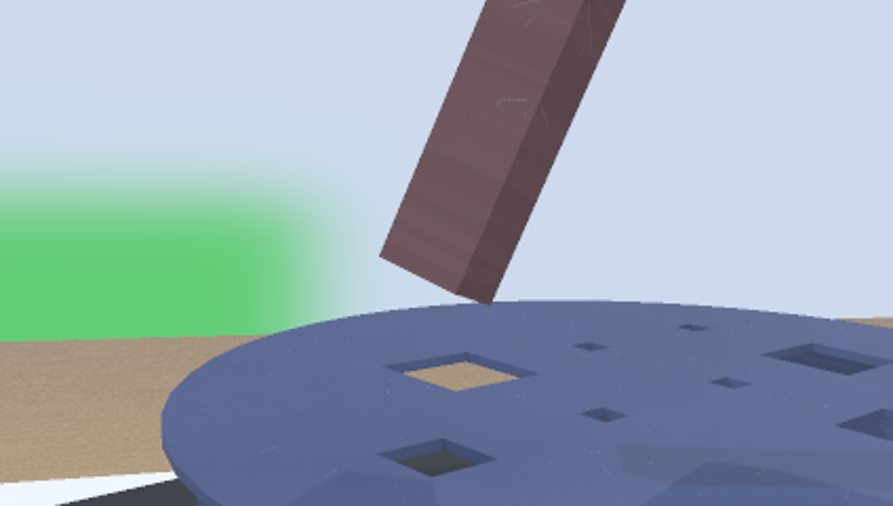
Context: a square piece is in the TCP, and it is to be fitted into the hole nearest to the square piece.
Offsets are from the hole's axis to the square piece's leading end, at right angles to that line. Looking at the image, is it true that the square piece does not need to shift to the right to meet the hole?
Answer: No
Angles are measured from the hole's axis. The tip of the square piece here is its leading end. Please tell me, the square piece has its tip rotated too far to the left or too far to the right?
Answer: Too far to the left.
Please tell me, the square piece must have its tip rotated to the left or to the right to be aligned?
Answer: To the right.
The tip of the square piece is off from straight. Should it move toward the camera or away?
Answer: away
